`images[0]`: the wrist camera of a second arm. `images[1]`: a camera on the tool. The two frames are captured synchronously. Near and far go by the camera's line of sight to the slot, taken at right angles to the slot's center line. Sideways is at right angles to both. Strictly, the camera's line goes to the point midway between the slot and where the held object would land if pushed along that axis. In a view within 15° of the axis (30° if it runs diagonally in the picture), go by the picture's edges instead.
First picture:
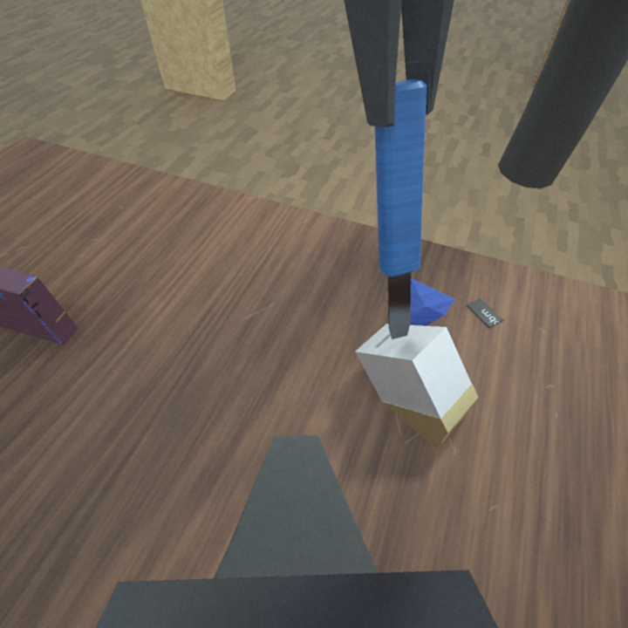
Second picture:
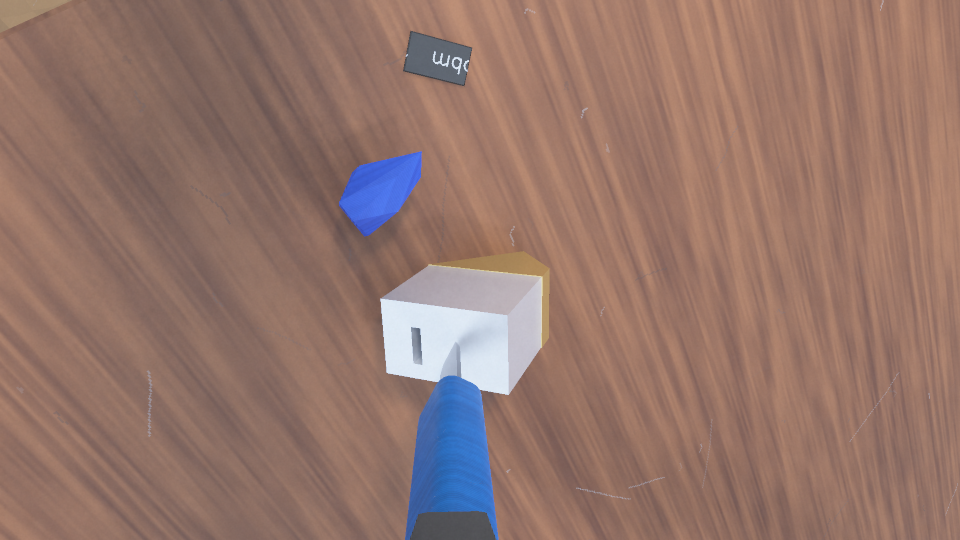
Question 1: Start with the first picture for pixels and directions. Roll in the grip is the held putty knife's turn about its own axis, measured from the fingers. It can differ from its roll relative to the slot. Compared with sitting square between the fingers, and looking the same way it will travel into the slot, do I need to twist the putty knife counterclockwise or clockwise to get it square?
counterclockwise

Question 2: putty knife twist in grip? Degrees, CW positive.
+27°

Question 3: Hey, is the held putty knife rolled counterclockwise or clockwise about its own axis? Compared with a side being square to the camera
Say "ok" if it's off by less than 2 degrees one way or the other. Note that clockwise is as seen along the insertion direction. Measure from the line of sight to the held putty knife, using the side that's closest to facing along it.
Counterclockwise

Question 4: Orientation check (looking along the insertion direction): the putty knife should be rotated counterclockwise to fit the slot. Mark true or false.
True

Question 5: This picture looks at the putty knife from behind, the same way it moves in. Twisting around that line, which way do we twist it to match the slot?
Counterclockwise.

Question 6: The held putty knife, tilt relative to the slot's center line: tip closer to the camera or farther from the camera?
Farther

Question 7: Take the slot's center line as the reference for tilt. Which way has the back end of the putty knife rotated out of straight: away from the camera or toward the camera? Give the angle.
Toward the camera, 17°

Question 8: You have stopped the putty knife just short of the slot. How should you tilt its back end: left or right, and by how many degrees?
Left, 20°

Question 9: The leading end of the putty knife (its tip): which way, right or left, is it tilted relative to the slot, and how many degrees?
Left, 20°

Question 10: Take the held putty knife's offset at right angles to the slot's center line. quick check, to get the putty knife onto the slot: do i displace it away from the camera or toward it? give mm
away from the camera, 12 mm

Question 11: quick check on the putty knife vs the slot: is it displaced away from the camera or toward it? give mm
toward the camera, 12 mm

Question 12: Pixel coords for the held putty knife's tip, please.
(399, 337)

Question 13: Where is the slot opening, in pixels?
(383, 340)

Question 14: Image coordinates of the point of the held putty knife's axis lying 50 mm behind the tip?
(399, 262)

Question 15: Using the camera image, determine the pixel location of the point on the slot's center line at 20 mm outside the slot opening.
(370, 313)

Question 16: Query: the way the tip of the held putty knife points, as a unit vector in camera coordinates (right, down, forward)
[0.12, 0.81, 0.57]

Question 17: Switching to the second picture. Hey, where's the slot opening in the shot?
(416, 346)

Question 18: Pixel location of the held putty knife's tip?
(450, 353)

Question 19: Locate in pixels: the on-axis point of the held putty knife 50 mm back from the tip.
(449, 413)

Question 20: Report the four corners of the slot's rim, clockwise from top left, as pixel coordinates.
(410, 327), (420, 328), (422, 365), (413, 363)

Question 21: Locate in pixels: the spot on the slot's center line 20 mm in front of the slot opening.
(390, 370)

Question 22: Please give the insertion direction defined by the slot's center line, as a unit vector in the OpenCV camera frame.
[0.37, -0.31, 0.87]

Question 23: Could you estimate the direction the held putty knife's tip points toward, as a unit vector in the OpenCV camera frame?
[-0.05, -0.21, 0.98]

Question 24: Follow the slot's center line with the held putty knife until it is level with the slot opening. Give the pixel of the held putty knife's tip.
(453, 350)

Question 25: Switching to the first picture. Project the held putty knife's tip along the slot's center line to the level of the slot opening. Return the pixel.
(401, 341)
